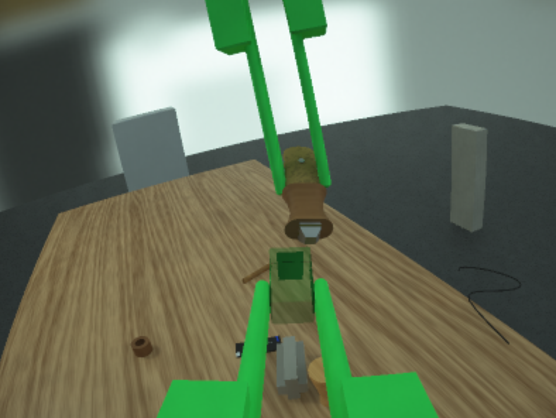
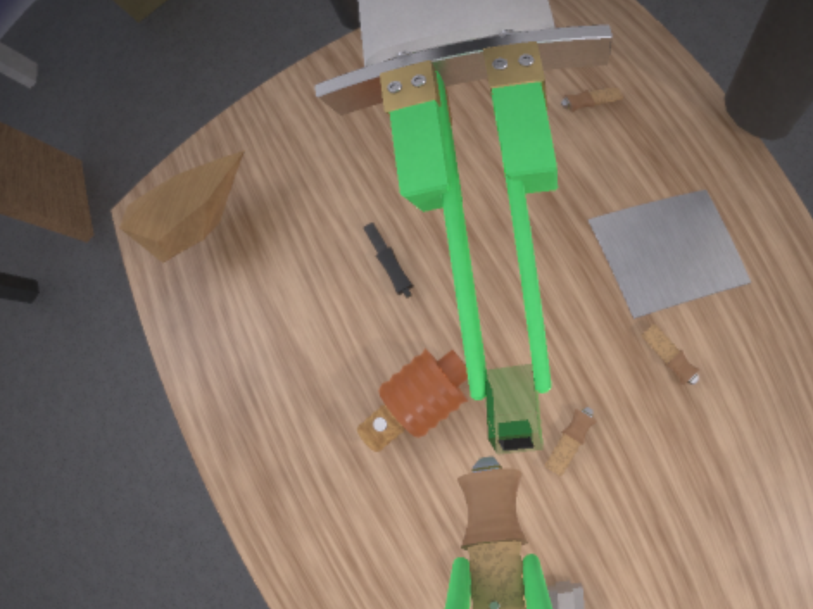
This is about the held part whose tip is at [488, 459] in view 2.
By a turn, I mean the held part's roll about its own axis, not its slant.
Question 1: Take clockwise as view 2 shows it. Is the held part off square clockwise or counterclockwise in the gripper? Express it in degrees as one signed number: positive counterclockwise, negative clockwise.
15
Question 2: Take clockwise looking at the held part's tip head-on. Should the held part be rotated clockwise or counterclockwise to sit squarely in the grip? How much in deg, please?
counterclockwise, 15°
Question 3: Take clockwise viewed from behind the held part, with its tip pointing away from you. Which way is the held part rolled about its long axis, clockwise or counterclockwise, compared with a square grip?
counterclockwise
